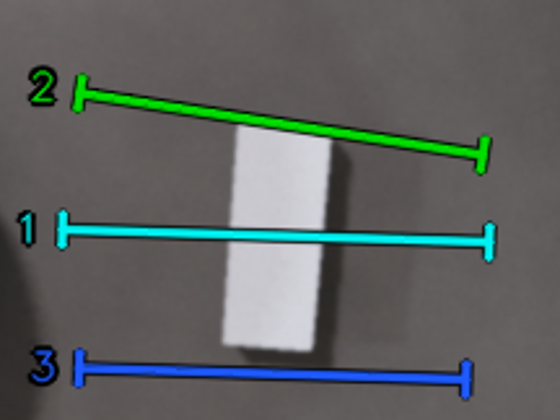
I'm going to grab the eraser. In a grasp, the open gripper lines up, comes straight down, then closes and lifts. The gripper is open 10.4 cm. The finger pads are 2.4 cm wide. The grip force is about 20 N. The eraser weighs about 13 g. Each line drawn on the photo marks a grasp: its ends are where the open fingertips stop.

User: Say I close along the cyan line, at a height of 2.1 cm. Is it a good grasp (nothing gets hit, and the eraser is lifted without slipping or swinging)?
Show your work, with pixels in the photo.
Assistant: Open fingertips: (62, 229) and (489, 242)
Way in: clear.
Between the pads: nothing. They close 0.8 cm short of it.
Answer: No.
